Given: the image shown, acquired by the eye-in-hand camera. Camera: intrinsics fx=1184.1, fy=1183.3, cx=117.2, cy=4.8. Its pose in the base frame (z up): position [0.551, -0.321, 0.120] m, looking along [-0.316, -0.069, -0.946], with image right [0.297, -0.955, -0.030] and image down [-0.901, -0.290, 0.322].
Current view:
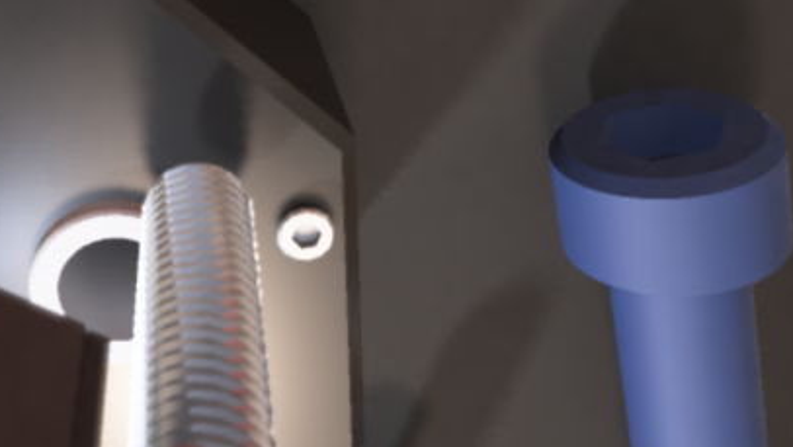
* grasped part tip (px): (197, 207)
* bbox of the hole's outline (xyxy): [57, 237, 177, 341]
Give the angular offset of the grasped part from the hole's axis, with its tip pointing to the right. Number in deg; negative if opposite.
1
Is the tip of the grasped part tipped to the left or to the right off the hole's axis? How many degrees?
1° right
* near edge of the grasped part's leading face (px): (198, 160)
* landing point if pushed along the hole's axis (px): (196, 196)
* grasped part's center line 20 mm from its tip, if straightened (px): (206, 335)
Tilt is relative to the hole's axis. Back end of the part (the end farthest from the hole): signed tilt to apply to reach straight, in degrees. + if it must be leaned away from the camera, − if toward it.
-2°
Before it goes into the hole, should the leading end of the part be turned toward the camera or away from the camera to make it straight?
away
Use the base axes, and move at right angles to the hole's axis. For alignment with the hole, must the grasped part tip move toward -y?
no
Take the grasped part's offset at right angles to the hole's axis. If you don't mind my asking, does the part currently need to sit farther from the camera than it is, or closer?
farther
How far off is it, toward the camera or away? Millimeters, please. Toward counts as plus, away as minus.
+10.1 mm
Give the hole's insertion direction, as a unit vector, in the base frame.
[0.00, 0.00, -1.00]
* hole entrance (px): (117, 290)
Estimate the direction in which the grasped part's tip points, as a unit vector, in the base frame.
[0.05, -0.01, -1.00]
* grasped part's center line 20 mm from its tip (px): (199, 344)
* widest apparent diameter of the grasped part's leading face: 105 px
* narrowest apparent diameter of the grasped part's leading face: 90 px
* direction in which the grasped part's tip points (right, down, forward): [0.05, -0.36, 0.93]
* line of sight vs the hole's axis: 32°
